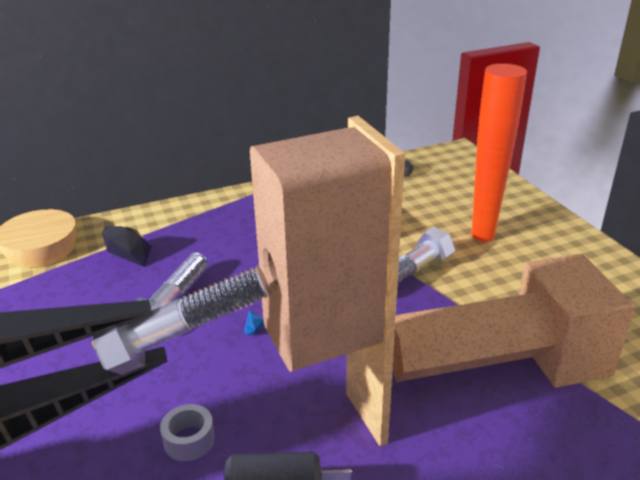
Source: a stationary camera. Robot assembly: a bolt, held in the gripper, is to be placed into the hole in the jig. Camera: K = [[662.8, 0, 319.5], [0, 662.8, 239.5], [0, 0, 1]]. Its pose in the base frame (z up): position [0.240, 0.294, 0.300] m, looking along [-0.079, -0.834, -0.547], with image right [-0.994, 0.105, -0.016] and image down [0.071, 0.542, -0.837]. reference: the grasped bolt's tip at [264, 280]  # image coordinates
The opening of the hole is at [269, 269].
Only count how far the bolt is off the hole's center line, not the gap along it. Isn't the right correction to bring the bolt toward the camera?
No

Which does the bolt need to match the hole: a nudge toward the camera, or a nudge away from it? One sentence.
It needs a nudge away from the camera.

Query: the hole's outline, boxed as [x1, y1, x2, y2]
[263, 252, 276, 286]

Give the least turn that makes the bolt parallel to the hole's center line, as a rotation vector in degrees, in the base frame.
[6, -19, 13]

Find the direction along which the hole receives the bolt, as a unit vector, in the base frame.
[-0.95, -0.30, 0.00]

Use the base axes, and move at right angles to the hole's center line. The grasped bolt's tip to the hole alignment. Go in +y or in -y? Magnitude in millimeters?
-y, 6.8 mm

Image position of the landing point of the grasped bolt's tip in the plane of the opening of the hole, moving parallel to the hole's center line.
[275, 277]

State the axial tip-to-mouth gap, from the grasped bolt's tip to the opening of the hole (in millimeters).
5.3 mm

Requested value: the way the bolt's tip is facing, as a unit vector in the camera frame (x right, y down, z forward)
[0.92, -0.39, -0.05]

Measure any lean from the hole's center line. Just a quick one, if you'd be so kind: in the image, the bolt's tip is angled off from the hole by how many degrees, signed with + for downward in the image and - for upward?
-8°

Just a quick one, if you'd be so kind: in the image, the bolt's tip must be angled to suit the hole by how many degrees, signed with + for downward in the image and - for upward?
+8°

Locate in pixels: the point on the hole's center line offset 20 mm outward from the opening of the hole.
[228, 280]

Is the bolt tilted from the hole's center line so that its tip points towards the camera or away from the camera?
towards

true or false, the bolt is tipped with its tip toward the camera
true

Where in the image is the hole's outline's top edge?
[265, 252]

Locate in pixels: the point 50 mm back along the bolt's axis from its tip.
[164, 323]

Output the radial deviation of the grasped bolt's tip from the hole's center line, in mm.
7.1 mm
